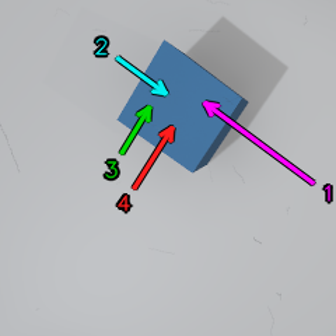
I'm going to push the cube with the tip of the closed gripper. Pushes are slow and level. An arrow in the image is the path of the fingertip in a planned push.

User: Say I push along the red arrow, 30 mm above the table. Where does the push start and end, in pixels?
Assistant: From [134, 187] to [171, 128]

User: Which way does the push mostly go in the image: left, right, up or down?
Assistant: up

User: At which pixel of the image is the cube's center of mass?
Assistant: [188, 110]

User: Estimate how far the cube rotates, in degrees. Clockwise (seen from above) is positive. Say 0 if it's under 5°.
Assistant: 0
